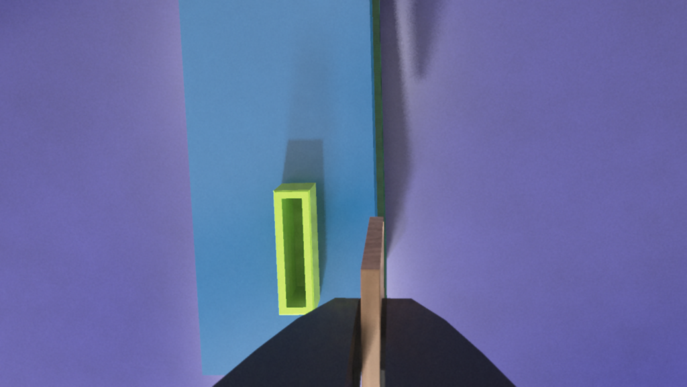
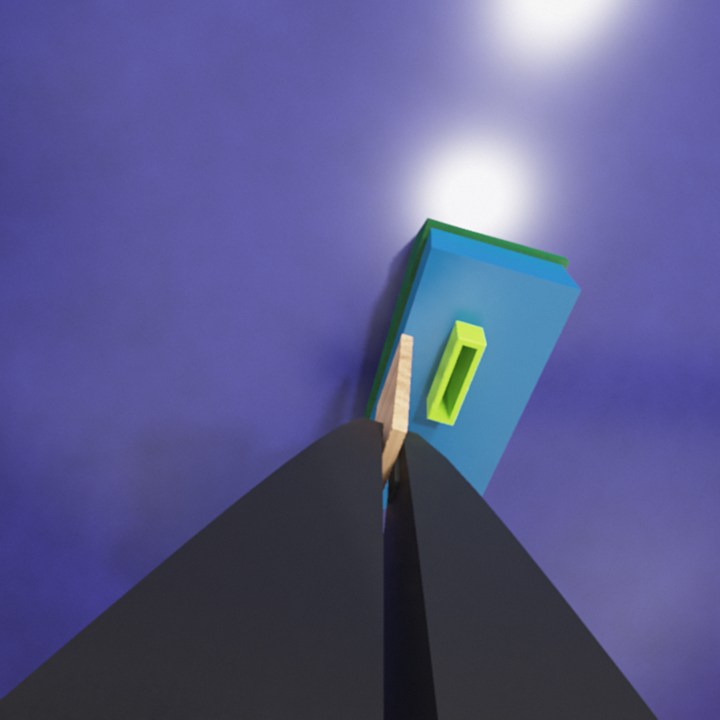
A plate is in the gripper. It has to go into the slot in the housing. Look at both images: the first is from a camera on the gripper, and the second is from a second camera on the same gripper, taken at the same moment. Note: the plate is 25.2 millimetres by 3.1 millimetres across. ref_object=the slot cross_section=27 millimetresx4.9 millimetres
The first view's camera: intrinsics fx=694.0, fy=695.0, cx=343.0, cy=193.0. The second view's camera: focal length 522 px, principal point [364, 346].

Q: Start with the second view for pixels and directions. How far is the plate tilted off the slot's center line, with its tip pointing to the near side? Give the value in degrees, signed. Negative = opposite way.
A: 0

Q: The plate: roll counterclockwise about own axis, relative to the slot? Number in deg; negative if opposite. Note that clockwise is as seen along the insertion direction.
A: -1

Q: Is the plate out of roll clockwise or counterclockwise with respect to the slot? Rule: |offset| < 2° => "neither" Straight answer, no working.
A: neither

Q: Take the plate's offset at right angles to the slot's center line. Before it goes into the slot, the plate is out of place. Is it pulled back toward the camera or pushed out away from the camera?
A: Pulled back

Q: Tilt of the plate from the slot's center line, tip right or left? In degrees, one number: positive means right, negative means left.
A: 0
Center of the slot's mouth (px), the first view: [294, 253]
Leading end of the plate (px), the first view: [376, 270]
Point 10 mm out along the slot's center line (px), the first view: [287, 263]
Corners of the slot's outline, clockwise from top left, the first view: [281, 198], [301, 198], [306, 307], [286, 307]
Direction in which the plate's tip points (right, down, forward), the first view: [0.07, -0.15, 0.99]
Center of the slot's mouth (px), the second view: [455, 383]
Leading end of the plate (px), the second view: [394, 371]
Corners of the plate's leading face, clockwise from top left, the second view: [402, 333], [412, 336], [387, 407], [377, 404]
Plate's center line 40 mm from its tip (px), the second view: [384, 454]
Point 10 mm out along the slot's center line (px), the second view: [457, 400]
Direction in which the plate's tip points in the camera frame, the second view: [0.11, -0.43, 0.90]
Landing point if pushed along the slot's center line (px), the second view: [396, 359]
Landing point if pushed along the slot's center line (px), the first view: [377, 262]
